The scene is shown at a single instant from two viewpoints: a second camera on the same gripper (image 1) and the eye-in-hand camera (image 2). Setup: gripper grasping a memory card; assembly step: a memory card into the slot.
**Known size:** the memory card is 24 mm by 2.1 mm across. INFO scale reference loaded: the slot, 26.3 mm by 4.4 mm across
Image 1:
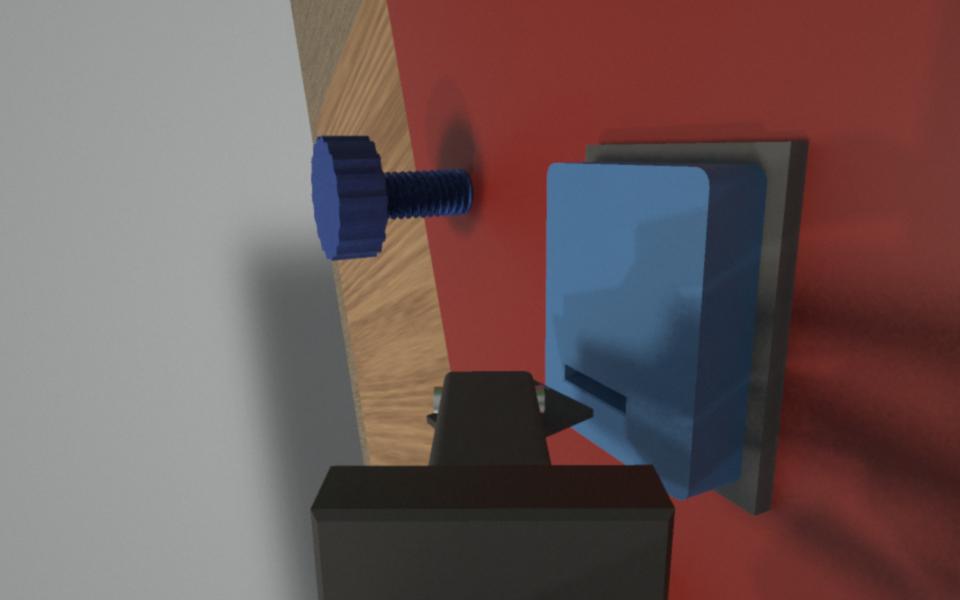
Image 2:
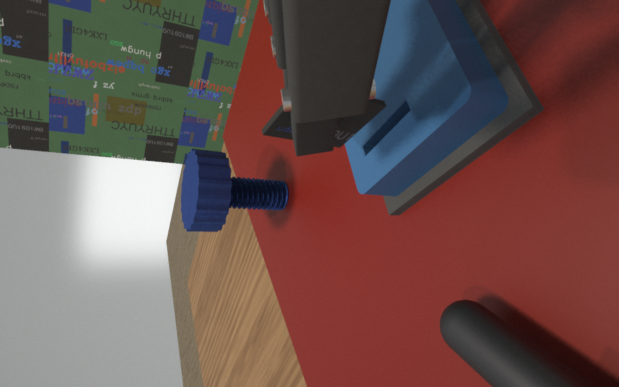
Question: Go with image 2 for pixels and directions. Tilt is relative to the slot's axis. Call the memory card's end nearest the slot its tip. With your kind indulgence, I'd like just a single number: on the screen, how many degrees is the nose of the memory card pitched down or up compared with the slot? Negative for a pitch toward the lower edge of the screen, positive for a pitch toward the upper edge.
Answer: -2°
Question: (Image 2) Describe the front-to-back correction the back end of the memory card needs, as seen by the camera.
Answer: Leaning away from the camera
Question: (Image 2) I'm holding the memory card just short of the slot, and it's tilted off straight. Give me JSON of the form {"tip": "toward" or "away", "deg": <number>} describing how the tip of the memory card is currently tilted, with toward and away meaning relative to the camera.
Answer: {"tip": "away", "deg": 8}
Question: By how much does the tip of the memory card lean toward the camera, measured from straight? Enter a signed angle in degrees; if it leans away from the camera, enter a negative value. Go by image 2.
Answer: -8°
